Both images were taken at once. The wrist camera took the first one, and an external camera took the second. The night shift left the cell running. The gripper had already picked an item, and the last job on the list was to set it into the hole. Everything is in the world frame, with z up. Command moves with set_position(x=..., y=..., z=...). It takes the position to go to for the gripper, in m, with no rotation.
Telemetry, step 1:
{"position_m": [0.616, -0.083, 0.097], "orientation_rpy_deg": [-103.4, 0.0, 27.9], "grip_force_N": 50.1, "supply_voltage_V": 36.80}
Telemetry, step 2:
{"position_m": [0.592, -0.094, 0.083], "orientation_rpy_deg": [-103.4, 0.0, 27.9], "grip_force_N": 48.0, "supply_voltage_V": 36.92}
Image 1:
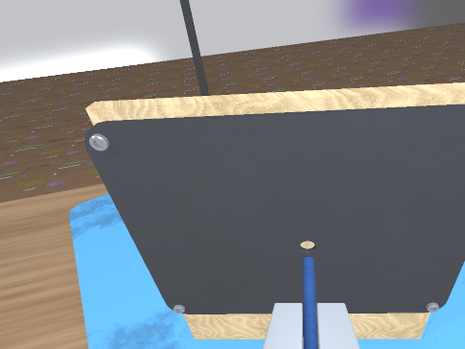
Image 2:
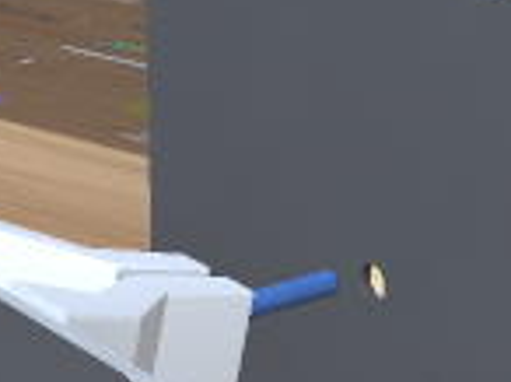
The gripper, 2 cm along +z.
set_position(x=0.592, y=-0.094, z=0.103)
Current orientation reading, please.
[-103.4, 0.0, 27.9]
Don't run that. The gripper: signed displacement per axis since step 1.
[-0.024, -0.011, -0.014]
